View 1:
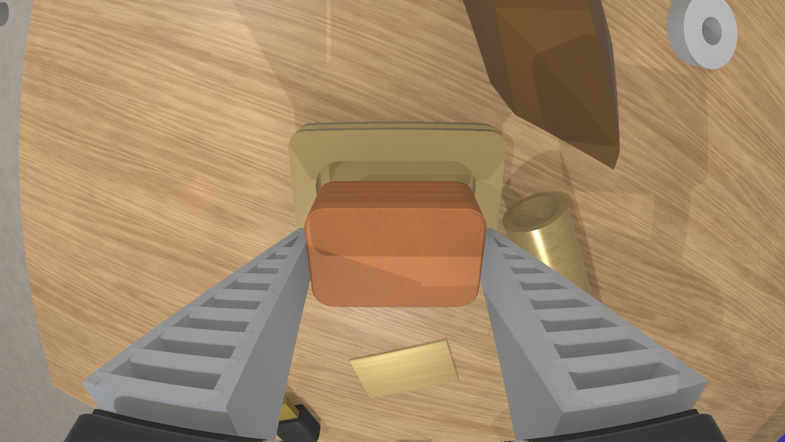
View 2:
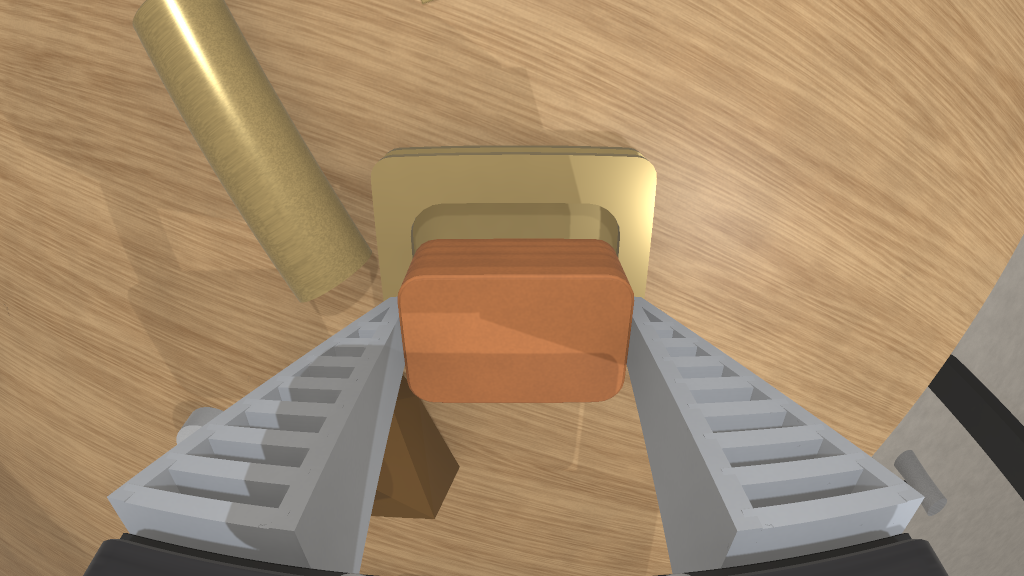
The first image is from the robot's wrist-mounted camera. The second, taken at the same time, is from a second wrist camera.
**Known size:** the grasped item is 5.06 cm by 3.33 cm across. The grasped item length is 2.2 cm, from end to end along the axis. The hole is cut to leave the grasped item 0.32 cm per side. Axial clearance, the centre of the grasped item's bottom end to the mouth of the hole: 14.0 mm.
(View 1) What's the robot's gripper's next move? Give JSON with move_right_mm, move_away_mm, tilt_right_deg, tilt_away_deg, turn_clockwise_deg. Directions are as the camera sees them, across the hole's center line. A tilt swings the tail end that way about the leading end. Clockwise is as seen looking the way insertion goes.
{"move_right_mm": 0.0, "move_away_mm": 1.3, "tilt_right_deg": 0, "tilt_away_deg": 0, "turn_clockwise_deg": 0}
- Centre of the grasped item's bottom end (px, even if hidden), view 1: [395, 227]
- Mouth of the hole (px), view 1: [395, 212]
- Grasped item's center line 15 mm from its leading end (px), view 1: [395, 249]
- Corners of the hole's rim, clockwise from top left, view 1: [313, 161], [477, 161], [468, 259], [322, 259]
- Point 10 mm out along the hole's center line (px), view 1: [395, 225]
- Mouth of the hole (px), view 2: [515, 271]
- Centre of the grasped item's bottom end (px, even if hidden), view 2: [515, 298]
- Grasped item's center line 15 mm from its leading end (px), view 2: [515, 328]
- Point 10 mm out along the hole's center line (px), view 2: [515, 287]
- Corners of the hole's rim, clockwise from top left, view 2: [408, 204], [622, 204], [611, 333], [419, 333]
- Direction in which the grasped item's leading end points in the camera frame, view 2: [-0.01, -0.46, 0.89]
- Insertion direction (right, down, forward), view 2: [0.00, -0.46, 0.89]
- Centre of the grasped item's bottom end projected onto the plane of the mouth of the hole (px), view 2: [515, 275]
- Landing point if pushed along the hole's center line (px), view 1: [395, 209]
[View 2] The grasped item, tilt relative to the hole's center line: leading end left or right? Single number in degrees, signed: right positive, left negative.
0
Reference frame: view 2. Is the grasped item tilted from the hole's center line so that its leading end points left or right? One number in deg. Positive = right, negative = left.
0
